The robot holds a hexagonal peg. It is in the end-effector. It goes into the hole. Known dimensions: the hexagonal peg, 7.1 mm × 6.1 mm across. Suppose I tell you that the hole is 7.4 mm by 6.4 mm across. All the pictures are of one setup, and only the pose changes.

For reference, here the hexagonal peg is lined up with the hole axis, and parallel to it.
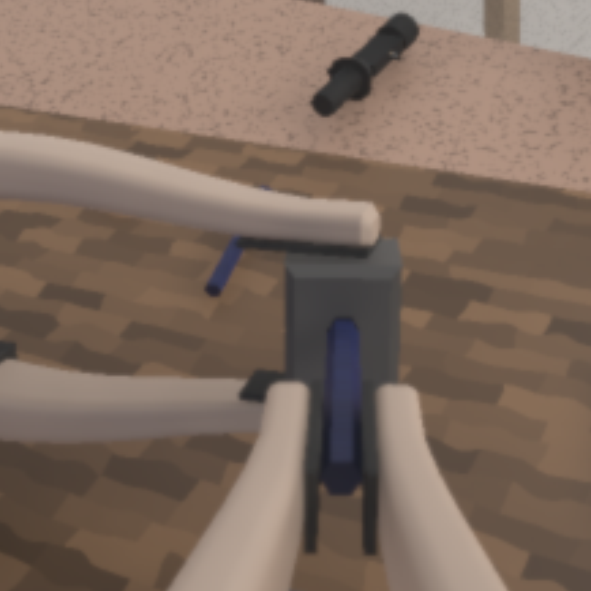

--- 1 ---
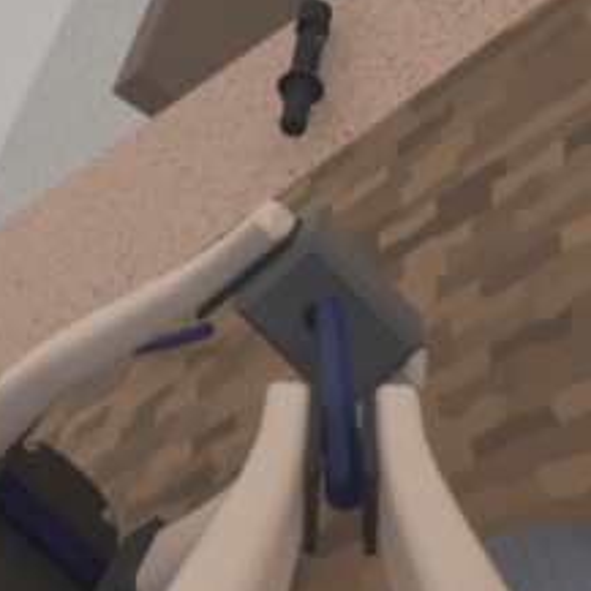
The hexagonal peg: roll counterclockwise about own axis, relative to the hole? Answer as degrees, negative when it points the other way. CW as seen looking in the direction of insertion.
-23
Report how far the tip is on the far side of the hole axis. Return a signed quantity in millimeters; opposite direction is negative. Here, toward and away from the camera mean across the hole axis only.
-3.1
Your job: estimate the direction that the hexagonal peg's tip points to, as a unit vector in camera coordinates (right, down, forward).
[-0.03, -0.41, 0.91]
